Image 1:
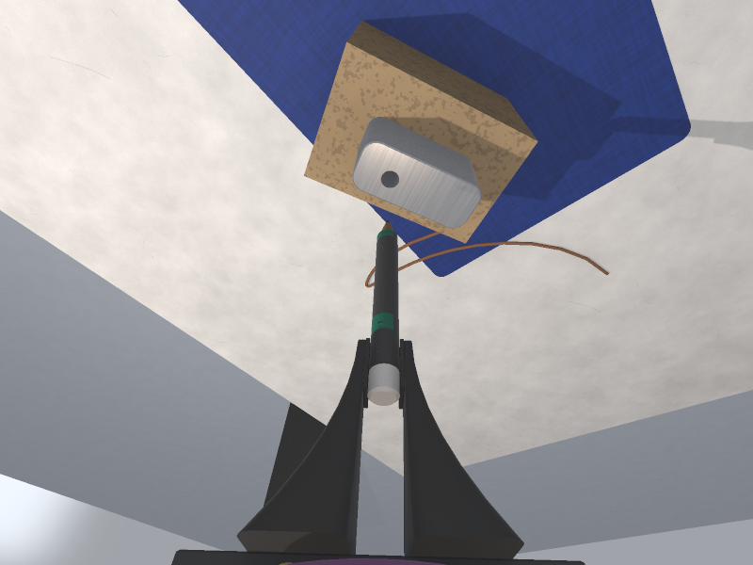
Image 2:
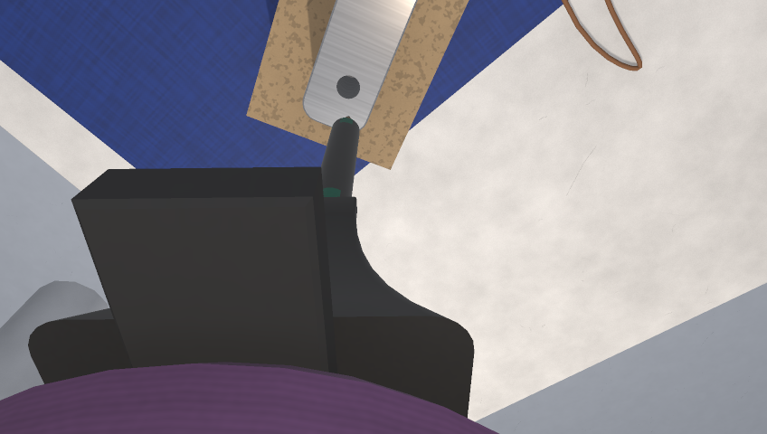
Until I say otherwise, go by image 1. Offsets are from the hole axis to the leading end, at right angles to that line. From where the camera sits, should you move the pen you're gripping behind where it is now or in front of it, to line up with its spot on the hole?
In front
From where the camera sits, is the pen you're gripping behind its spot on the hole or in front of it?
Behind
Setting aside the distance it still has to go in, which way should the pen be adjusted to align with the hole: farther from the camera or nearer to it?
Nearer
